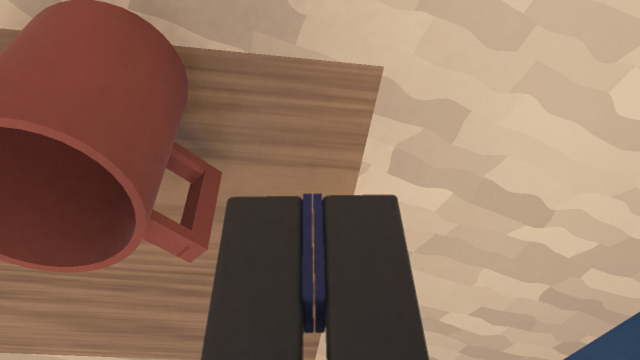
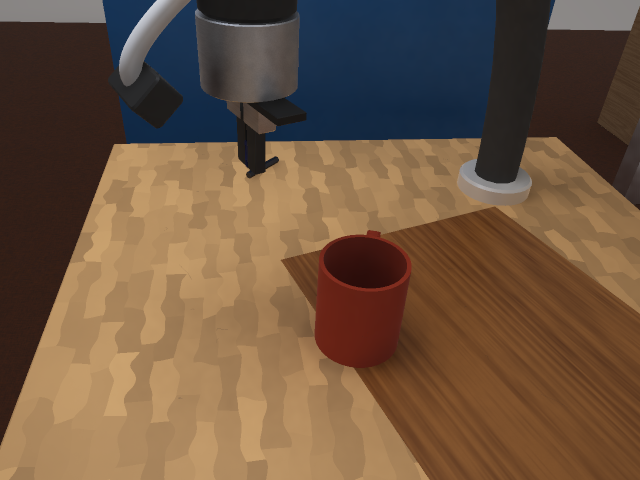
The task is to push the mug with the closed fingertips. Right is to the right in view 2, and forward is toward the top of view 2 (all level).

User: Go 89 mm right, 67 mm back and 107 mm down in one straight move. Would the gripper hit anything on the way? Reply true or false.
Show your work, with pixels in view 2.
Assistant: Path of the gripper's tip: (251, 165) to (355, 325)
Height above the table: 134 mm to 28 mm
After 79 mm, a finger hits the mug at (320, 254).
Answer: true
